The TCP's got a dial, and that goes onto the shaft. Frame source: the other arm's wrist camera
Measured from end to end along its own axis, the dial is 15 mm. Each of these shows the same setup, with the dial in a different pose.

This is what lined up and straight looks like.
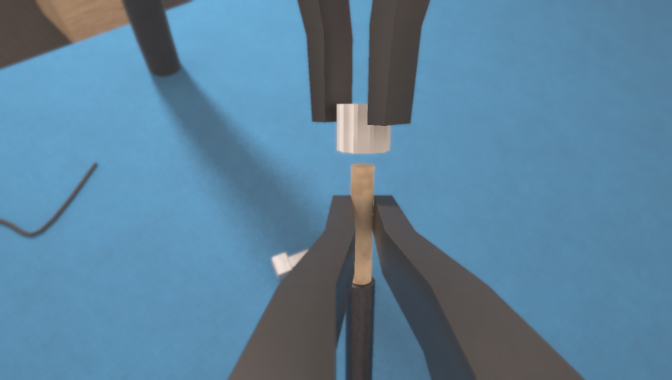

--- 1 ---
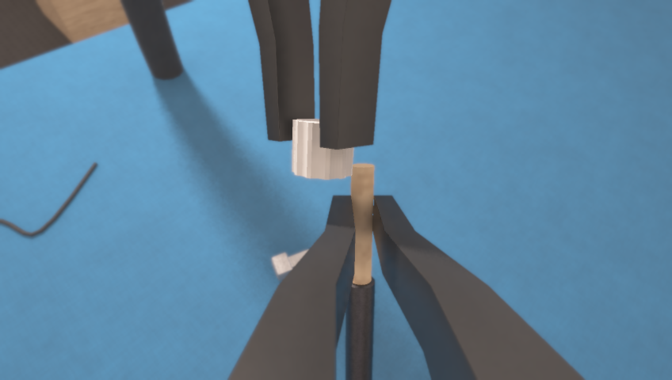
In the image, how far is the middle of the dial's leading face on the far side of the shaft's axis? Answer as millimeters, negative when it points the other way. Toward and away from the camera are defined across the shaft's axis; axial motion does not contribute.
-15.3

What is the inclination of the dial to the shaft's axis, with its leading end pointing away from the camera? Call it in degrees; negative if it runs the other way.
+1

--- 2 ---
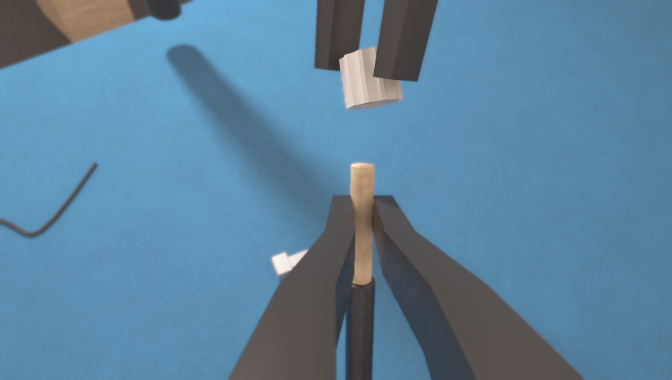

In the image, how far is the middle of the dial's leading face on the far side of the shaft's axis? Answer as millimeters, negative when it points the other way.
-2.7

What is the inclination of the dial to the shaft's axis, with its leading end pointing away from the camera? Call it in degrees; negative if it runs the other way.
-7

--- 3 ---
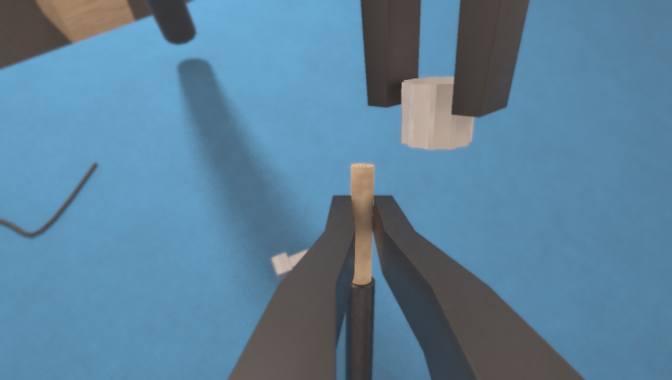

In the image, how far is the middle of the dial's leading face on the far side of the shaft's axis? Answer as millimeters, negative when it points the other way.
-21.6

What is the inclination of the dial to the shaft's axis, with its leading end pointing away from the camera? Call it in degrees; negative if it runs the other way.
+9

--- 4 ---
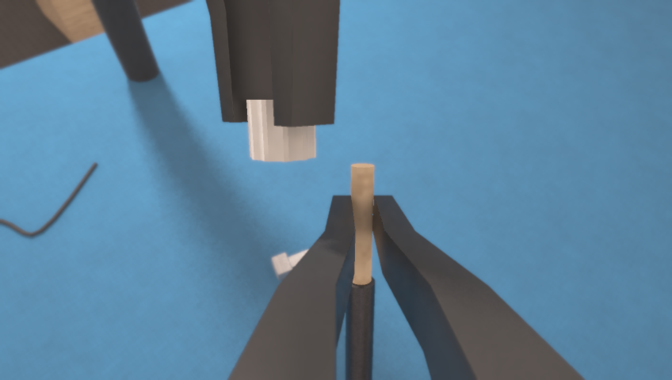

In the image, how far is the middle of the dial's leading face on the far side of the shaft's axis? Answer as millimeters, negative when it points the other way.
-21.1

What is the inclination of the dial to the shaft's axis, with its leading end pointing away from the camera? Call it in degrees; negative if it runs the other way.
0

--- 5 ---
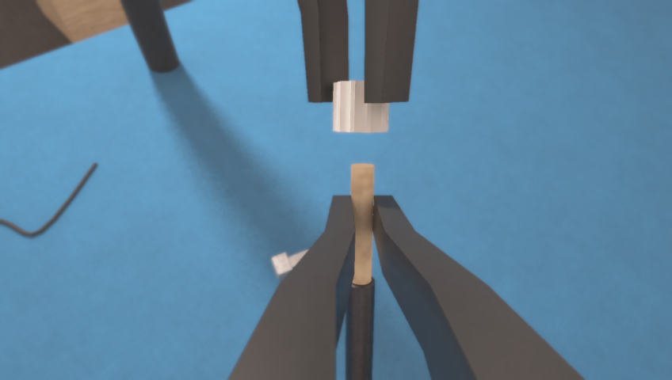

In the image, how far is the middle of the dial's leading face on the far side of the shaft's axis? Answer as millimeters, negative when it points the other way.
-1.4

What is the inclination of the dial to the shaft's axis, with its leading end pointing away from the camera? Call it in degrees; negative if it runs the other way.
-2

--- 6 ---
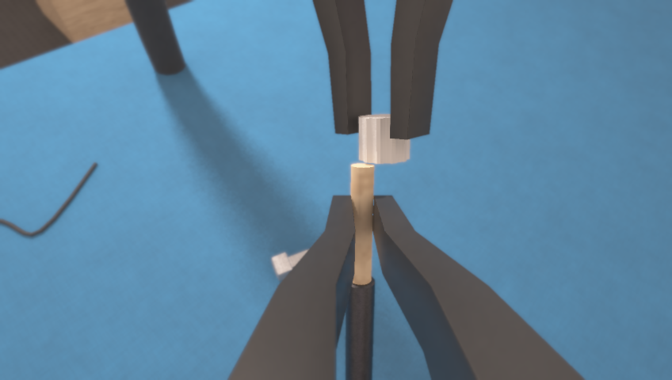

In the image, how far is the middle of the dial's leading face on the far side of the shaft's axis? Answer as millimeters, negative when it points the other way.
+7.5

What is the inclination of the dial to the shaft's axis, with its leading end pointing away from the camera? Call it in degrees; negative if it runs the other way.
+2

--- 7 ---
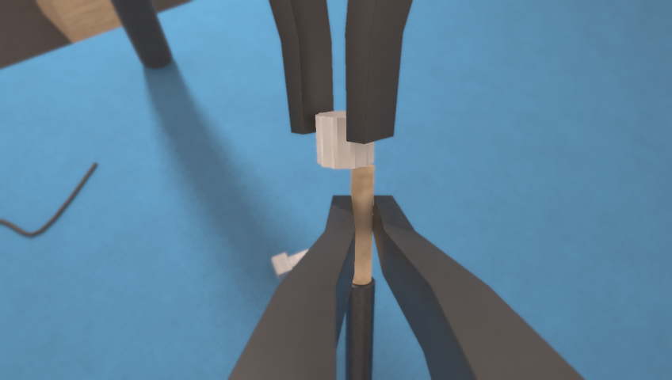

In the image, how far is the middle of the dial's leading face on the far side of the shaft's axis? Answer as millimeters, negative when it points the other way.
-7.0

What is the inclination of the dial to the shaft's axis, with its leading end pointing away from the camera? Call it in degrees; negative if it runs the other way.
+5
